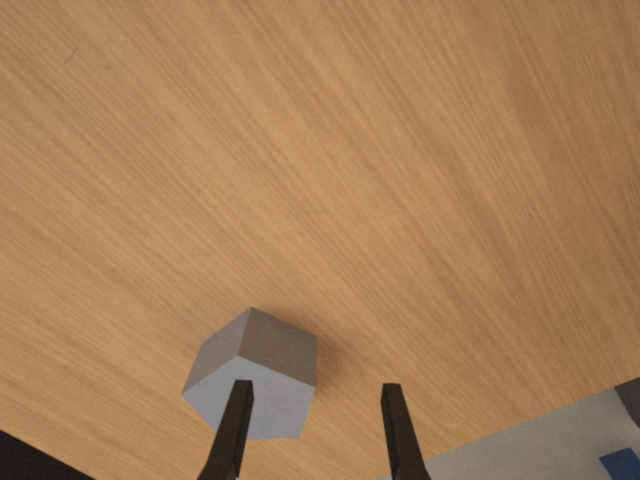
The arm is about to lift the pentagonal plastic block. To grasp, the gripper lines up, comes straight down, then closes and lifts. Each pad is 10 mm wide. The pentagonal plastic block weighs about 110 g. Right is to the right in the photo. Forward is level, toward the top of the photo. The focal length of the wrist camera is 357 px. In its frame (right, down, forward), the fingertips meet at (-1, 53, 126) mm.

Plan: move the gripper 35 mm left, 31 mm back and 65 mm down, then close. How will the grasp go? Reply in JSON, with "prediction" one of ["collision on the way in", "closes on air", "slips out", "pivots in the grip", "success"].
{"prediction": "slips out"}

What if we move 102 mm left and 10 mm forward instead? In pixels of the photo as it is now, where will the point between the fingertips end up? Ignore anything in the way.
(18, 368)

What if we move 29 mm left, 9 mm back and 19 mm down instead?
(247, 366)

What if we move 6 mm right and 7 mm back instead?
(333, 404)

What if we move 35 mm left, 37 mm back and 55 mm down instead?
(254, 348)

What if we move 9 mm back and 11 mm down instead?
(318, 382)

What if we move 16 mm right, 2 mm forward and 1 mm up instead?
(364, 390)

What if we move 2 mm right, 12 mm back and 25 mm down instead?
(322, 358)
